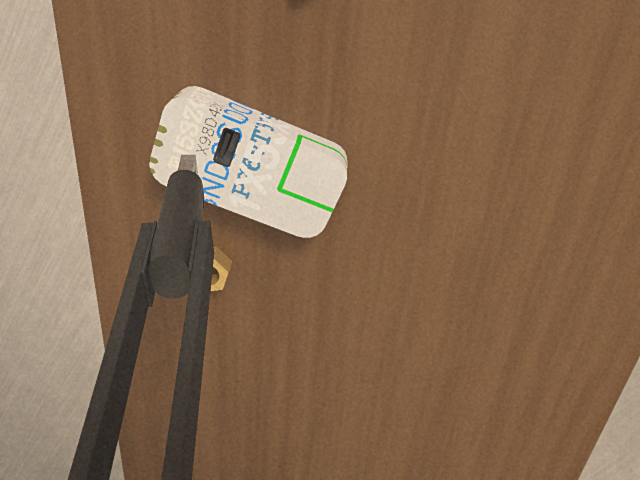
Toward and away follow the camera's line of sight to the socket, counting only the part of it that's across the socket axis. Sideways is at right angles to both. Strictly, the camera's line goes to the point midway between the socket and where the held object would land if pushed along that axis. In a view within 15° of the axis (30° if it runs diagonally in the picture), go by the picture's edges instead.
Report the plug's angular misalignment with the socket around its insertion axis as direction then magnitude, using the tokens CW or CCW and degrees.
CCW 21.2
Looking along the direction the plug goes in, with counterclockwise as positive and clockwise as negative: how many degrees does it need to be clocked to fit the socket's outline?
-21.2°
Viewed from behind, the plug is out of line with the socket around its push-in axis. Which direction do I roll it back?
Clockwise
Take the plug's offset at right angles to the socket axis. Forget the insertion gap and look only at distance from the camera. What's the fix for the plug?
Move it toward the camera.
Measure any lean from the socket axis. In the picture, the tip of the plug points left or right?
left
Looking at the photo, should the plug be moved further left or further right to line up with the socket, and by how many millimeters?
Further right, 5.9 mm
